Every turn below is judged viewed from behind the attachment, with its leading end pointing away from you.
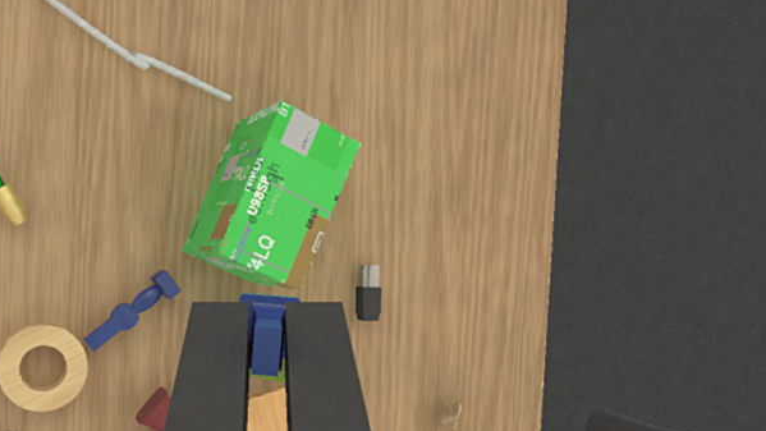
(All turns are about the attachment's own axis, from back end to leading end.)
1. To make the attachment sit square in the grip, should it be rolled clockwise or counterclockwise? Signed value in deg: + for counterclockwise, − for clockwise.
4
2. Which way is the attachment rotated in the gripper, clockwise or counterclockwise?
clockwise
